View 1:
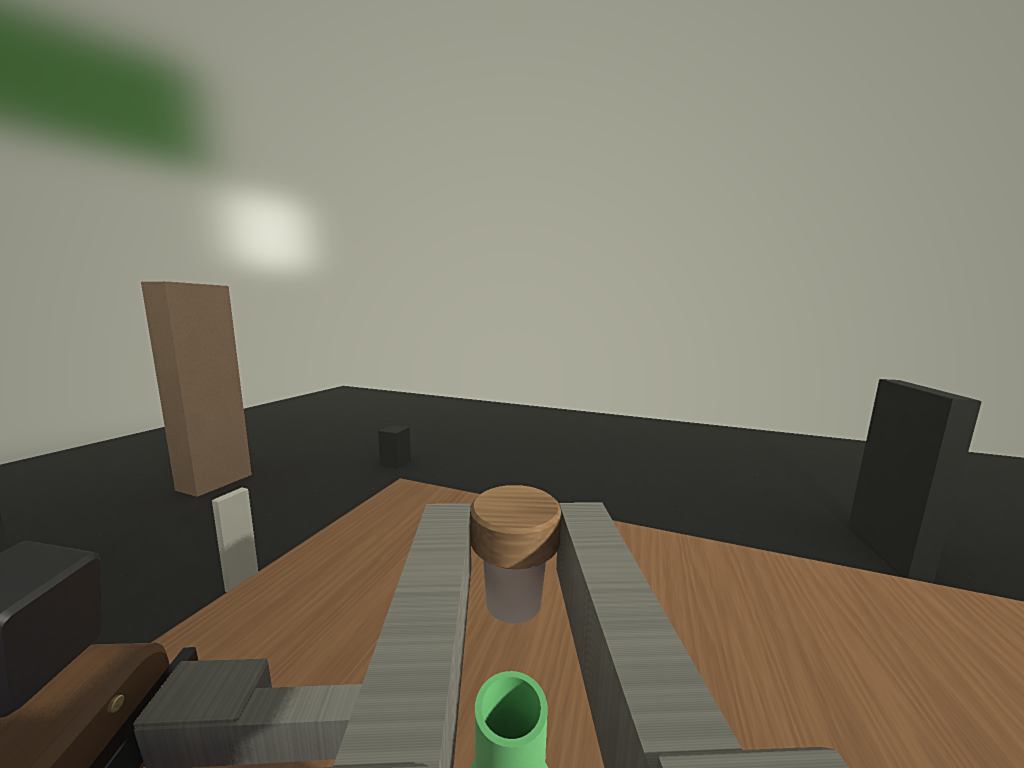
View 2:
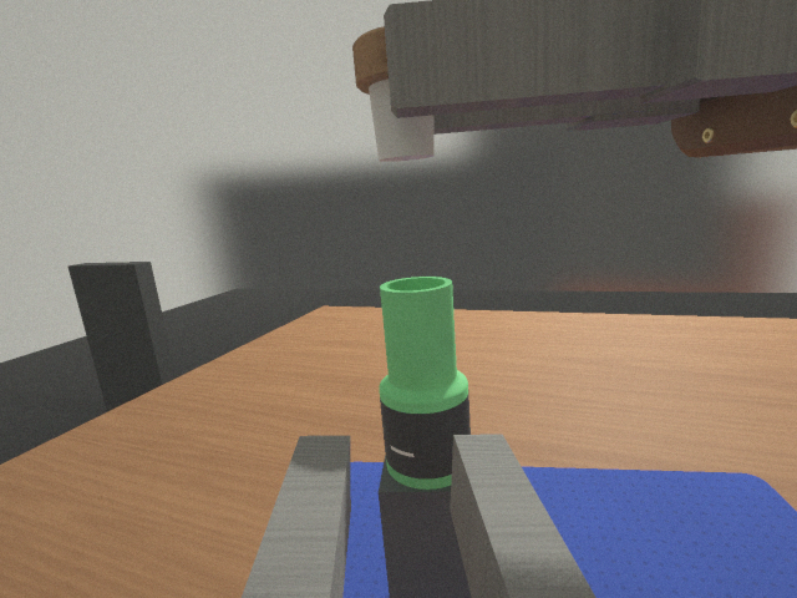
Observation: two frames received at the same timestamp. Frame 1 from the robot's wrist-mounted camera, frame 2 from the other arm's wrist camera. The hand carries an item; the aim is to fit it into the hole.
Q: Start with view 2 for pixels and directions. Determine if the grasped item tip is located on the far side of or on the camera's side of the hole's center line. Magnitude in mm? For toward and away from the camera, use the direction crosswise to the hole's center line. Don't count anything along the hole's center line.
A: 0.0 mm
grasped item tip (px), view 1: (513, 600)
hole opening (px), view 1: (511, 705)
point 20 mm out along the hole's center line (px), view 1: (512, 655)
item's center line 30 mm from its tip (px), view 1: (515, 513)
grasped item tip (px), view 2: (406, 158)
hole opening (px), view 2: (415, 283)
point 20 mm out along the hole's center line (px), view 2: (411, 223)
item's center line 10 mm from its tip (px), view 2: (403, 124)
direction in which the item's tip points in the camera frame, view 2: [0.08, 0.97, 0.24]
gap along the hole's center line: 40.0 mm
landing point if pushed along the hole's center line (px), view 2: (415, 283)
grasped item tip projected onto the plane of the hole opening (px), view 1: (511, 705)
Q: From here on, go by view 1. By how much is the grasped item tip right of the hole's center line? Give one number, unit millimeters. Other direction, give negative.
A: 0.0
